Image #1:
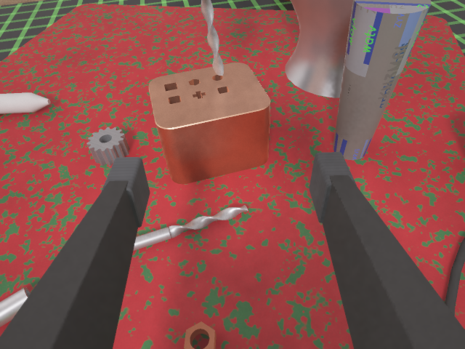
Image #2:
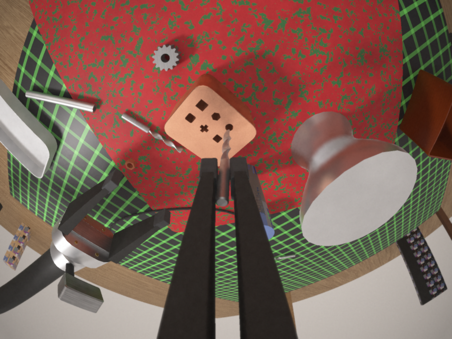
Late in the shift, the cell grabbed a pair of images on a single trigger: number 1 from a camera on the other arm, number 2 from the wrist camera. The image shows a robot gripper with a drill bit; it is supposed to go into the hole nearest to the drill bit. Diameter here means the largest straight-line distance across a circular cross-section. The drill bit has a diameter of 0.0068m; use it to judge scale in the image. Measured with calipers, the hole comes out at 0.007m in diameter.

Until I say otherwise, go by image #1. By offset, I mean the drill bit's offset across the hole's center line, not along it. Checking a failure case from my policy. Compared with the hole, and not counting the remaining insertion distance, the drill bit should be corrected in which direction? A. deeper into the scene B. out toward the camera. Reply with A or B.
A
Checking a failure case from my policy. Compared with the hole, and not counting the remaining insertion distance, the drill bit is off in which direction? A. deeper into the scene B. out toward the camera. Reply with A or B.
B
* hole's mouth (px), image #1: (217, 77)
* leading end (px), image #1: (219, 73)
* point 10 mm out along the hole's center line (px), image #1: (216, 63)
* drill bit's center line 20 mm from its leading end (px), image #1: (213, 43)
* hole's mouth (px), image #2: (229, 127)
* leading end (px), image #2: (227, 132)
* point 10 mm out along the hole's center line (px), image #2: (229, 133)
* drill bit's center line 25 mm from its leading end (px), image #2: (226, 147)
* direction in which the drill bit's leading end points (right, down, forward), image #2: [0.04, -0.58, 0.82]
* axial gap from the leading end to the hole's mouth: 4 mm
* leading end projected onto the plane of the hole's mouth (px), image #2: (227, 130)
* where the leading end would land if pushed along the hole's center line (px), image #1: (220, 79)
